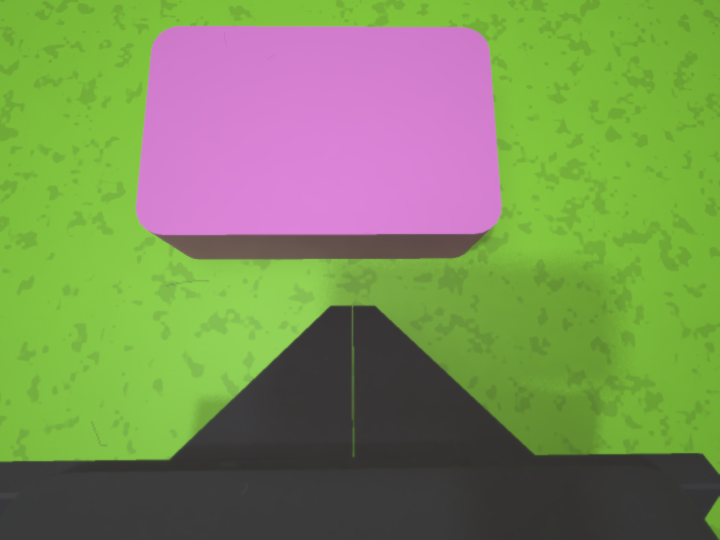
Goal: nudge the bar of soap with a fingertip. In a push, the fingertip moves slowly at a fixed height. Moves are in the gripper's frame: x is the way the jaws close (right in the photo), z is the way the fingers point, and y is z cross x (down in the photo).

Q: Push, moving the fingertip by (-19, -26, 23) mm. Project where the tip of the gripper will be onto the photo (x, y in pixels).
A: (278, 191)

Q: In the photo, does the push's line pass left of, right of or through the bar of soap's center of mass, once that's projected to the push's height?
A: Left of it

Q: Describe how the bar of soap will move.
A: It slides, and turns clockwise by about 15° (seen from above).

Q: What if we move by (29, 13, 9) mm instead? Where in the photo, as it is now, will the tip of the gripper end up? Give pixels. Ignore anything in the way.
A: (453, 340)

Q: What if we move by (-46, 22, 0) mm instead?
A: (184, 390)
